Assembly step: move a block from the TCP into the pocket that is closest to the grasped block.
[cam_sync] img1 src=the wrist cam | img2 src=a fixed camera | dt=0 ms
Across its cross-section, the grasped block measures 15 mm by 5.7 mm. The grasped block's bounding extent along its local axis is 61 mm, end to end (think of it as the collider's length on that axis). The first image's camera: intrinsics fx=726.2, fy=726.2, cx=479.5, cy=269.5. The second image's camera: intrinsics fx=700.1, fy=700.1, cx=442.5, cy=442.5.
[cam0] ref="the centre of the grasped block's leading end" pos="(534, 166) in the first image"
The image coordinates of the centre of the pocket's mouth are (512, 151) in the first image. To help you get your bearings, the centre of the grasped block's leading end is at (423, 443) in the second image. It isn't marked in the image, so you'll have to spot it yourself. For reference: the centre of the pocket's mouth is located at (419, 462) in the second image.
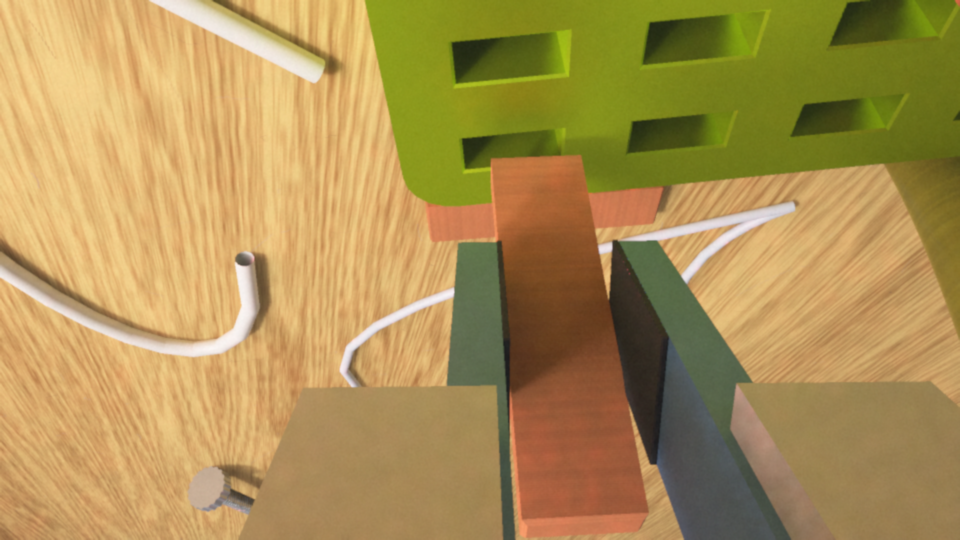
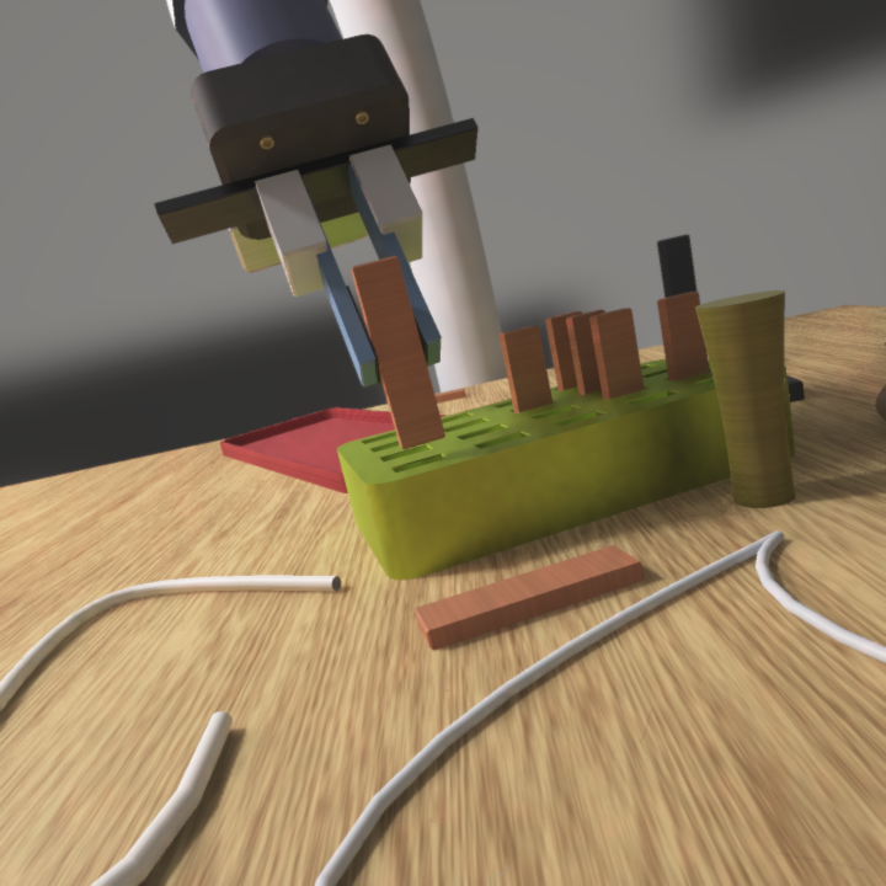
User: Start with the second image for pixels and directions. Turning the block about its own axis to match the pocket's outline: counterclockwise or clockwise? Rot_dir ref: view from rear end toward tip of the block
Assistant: Counterclockwise
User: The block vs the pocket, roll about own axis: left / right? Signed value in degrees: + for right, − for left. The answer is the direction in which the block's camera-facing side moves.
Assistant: -3
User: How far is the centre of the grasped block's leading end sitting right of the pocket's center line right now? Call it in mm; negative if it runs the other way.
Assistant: +2.7
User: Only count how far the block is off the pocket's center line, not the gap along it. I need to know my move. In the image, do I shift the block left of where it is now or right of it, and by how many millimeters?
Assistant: Left of it, 2.7 mm
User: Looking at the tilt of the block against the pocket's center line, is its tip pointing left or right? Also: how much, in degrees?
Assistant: 2° right
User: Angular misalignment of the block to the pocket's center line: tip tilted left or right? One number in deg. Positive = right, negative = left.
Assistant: +2
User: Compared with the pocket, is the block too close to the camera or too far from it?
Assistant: Too far
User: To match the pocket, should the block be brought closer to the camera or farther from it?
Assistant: Closer
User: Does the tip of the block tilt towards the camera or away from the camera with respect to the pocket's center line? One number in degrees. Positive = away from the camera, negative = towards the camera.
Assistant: -3
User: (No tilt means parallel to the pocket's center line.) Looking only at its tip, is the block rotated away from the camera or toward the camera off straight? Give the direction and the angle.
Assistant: Toward the camera, 3°
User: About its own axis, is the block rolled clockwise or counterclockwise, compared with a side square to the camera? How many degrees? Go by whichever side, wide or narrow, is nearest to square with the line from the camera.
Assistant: 8° counterclockwise
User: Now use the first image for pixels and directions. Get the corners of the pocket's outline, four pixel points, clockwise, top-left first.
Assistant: (461, 140), (562, 130), (561, 162), (465, 171)
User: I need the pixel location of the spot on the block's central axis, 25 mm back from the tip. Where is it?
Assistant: (550, 286)
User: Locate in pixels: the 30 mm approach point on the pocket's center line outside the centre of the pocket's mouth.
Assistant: (534, 295)
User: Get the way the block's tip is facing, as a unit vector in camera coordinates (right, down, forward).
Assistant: [-0.05, -0.80, 0.60]
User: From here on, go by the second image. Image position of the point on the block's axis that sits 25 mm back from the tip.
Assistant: (403, 370)
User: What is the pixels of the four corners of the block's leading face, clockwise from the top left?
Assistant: (402, 448), (441, 436), (443, 438), (404, 449)
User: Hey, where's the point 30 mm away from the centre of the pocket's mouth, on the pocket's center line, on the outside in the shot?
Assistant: (399, 374)
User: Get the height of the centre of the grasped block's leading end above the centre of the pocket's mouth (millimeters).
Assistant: 5.7
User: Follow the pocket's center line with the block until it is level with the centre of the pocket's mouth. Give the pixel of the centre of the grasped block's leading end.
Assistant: (426, 459)
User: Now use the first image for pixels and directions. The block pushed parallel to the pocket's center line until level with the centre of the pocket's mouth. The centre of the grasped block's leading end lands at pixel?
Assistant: (530, 141)
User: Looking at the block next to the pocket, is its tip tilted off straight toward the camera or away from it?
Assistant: Its tip is tilted off away from the camera.
